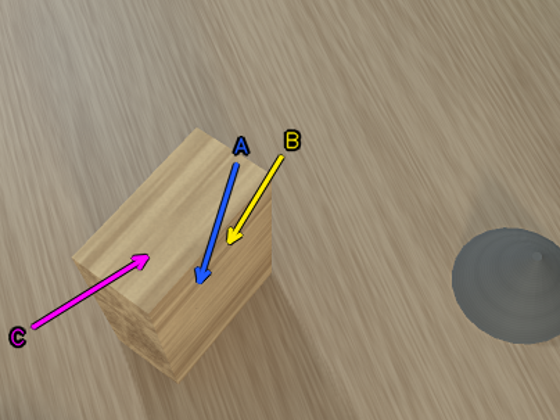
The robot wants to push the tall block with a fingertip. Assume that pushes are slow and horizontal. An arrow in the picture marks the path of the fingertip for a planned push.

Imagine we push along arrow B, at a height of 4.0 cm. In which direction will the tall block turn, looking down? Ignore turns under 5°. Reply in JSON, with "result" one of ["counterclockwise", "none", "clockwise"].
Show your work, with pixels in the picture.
The push goes from (281, 157) to (229, 241).
In the picture, it goes mostly down.
The center of mass is at (186, 266). Projected to the push's height, it's at (183, 251).
The push's line passes right of the center of mass.
Pushing down, right of the center of mass, turns it clockwise.
Answer: {"result": "clockwise"}
